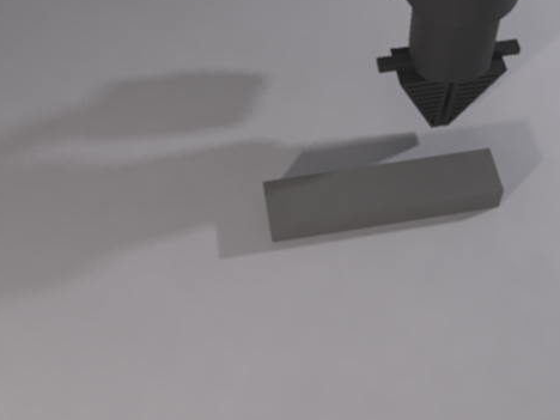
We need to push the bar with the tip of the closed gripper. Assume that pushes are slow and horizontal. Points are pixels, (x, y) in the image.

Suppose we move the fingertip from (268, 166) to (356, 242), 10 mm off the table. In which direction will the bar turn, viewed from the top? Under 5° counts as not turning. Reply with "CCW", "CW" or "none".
CCW
